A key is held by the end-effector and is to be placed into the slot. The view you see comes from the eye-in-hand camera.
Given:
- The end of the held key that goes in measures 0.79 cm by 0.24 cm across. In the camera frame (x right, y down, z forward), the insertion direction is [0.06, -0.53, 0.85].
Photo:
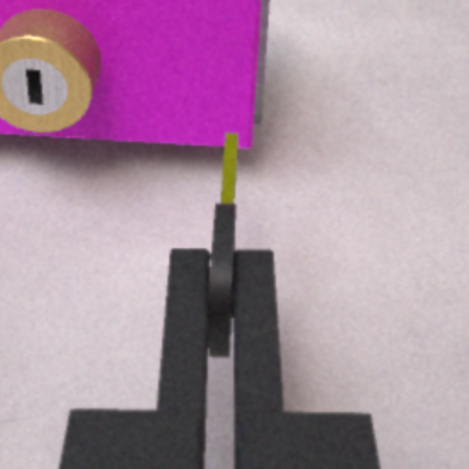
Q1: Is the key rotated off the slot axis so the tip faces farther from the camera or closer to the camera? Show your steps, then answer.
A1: If it were straight, the key would be seen about 35° from end-on
It's seen about 43° from end-on
Its tail end leans 43 - 35 = 8° farther from the camera, so its tip points closer to the camera
Answer: closer
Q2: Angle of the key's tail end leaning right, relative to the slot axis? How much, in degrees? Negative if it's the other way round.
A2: +2
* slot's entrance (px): [34, 86]
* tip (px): [232, 137]
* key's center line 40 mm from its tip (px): [221, 303]
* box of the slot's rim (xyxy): [25, 68, 43, 104]
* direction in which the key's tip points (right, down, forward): [0.06, -0.64, 0.76]
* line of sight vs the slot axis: 35 degrees
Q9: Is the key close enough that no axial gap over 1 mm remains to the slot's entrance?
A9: no
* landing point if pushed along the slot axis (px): [234, 108]
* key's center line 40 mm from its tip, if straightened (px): [221, 280]
